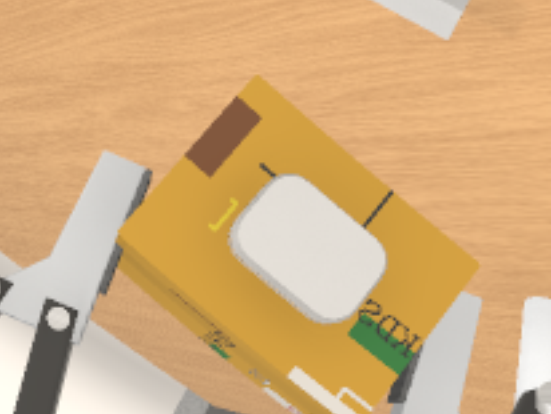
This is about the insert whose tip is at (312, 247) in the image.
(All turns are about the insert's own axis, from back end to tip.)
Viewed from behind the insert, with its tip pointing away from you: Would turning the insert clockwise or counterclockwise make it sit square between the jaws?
Clockwise
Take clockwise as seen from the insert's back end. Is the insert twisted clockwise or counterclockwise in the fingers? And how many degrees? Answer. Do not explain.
Counterclockwise, 19°
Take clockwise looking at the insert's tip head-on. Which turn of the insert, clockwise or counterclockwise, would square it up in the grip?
Counterclockwise
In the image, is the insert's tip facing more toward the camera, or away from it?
Toward
